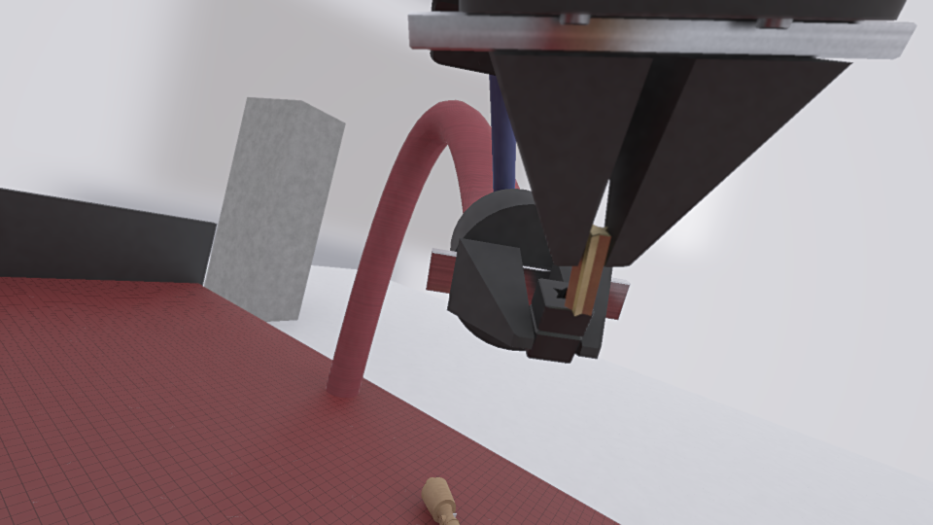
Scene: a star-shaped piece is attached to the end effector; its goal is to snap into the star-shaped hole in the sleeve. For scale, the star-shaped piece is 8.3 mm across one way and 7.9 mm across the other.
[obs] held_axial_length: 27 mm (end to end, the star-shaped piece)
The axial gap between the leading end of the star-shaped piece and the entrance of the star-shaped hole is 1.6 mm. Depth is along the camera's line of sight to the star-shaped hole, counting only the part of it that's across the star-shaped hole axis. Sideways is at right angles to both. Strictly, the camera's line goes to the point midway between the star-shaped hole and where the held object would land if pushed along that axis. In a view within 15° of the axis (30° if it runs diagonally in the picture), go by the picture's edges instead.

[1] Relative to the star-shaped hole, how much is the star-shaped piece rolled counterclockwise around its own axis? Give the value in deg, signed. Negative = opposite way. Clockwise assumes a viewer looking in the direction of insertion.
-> 23
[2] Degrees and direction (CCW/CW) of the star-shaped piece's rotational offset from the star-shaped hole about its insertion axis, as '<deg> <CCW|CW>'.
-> 23 CCW
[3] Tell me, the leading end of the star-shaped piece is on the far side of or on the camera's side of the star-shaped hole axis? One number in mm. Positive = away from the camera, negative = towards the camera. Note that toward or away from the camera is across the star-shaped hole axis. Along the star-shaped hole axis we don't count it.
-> -7.3
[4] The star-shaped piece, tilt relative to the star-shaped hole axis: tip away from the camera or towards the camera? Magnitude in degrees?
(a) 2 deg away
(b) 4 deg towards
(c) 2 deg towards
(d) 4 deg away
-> d
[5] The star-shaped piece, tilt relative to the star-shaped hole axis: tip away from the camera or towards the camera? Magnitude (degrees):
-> Away, 4 deg
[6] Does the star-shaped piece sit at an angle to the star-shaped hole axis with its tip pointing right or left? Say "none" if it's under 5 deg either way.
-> Right
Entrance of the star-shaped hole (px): [565, 294]
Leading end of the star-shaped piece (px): [578, 309]
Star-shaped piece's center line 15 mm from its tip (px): [588, 267]
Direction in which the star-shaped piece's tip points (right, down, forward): [-0.02, 0.84, 0.54]
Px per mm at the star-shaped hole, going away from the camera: 1.6
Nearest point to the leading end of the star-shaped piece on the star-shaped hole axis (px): [567, 290]
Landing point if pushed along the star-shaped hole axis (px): [577, 312]
